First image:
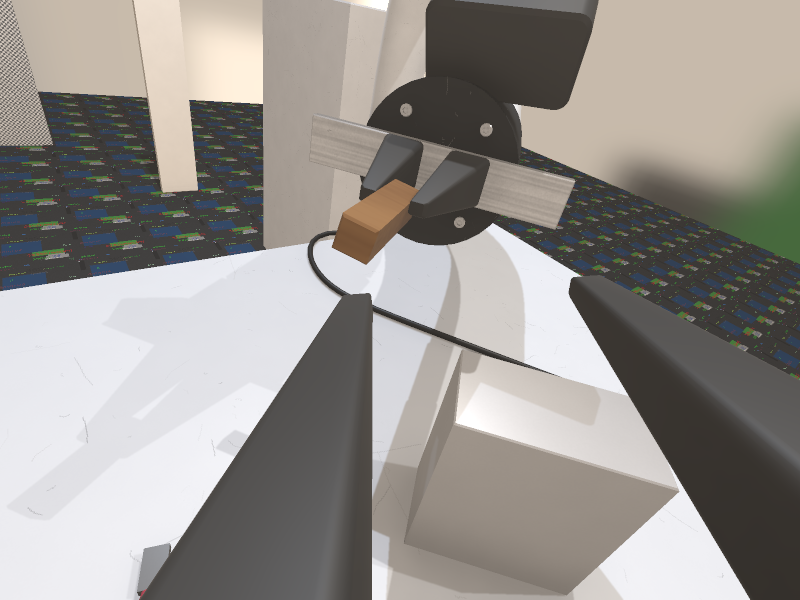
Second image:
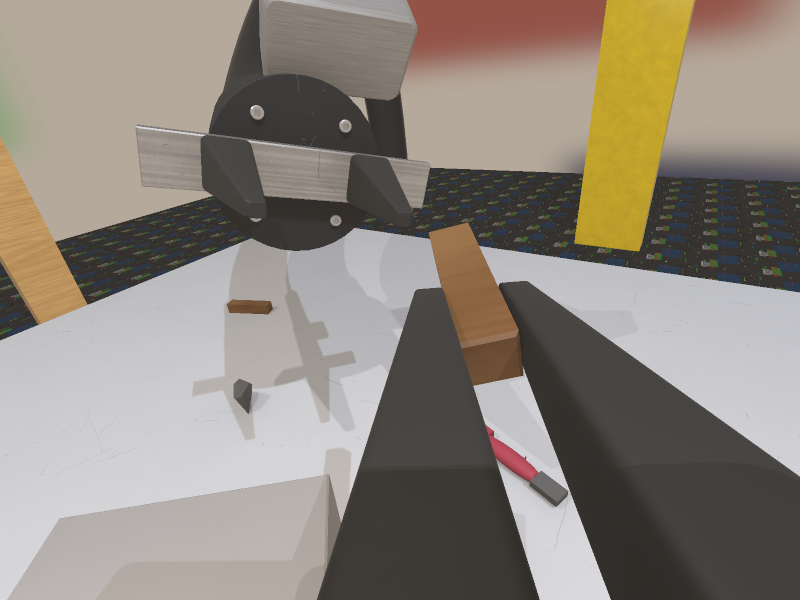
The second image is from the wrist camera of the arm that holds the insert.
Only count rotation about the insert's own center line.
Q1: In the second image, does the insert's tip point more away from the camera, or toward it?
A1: Away

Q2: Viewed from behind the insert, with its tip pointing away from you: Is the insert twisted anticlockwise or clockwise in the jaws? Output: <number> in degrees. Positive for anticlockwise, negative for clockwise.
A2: 10
